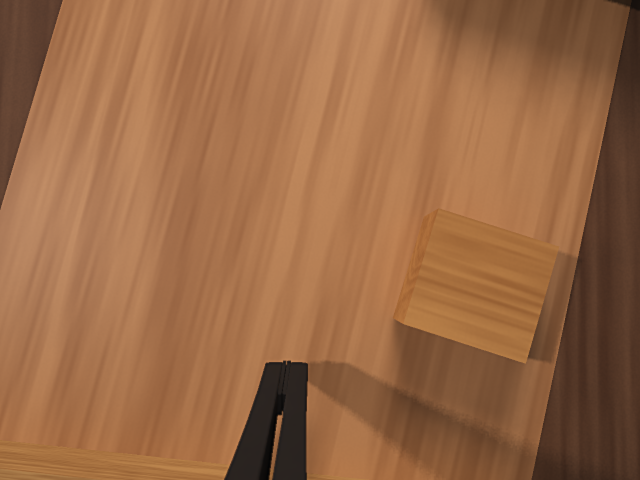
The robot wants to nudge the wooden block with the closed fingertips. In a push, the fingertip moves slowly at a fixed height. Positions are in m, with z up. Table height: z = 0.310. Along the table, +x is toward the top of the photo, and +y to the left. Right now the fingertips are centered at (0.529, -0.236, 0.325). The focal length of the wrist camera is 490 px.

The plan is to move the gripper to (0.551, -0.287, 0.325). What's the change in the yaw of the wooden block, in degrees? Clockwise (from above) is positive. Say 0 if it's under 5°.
0
